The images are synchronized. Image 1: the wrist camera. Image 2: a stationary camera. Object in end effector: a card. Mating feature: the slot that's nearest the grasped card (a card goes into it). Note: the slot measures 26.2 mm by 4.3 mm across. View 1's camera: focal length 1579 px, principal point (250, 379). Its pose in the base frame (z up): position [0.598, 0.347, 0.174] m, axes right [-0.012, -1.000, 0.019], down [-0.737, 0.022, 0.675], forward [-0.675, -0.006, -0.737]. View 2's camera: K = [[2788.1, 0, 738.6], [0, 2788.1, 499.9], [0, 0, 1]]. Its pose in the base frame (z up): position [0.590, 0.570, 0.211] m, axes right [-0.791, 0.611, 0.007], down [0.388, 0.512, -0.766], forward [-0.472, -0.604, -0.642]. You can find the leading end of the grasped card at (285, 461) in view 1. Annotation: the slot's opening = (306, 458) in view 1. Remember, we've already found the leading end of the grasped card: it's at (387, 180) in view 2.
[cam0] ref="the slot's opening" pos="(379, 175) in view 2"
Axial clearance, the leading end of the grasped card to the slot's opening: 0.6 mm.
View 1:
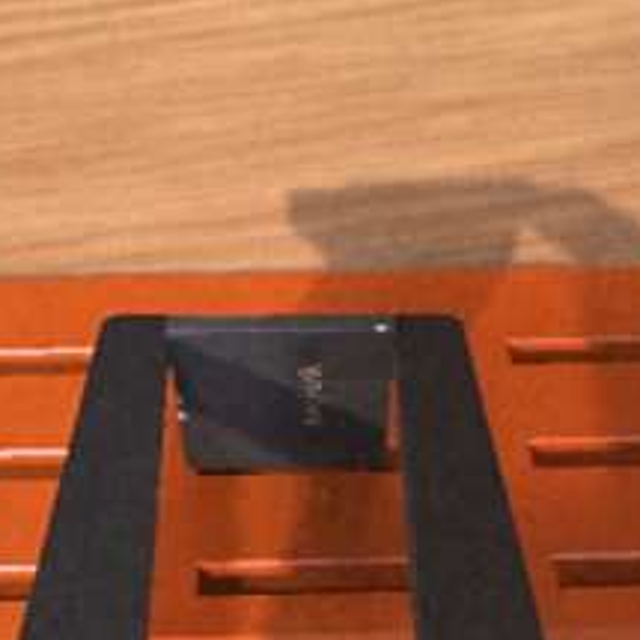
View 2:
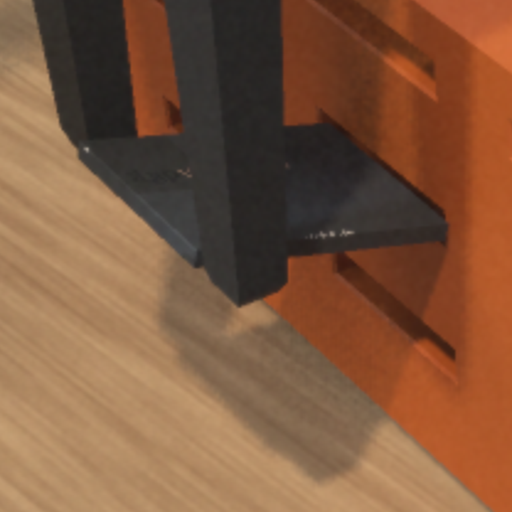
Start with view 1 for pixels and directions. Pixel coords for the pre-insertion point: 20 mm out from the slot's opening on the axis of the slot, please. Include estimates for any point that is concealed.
(309, 334)

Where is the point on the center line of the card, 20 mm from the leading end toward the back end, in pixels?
(282, 379)

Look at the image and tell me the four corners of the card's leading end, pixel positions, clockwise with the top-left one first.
(187, 454), (384, 452), (384, 468), (186, 469)

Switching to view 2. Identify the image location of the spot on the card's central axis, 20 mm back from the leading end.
(233, 194)

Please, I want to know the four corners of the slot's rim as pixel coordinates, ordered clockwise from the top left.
(317, 108), (442, 211), (445, 244), (320, 140)

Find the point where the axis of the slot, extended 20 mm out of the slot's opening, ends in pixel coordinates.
(222, 236)

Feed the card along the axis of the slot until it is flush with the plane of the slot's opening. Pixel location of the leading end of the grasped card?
(392, 178)

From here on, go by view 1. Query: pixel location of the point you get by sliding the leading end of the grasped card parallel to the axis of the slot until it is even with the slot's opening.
(285, 464)

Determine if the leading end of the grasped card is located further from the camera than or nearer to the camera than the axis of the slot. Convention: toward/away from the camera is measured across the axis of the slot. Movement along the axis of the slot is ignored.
Nearer

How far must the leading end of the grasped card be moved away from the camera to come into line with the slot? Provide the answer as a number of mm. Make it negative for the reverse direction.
+1.1

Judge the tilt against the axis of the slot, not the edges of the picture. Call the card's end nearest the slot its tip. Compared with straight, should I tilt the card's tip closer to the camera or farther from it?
Closer to the camera.

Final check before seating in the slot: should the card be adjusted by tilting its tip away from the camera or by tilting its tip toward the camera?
It should be adjusted by tilting its tip 17.9° toward the camera.

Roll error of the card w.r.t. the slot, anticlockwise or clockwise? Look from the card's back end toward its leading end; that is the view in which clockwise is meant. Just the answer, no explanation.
Clockwise

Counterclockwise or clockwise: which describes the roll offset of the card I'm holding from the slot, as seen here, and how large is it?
Clockwise, 2.0°.

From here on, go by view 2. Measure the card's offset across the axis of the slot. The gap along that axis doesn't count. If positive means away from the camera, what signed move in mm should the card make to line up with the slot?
+2.7 mm

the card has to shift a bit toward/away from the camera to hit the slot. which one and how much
away, 2.7 mm
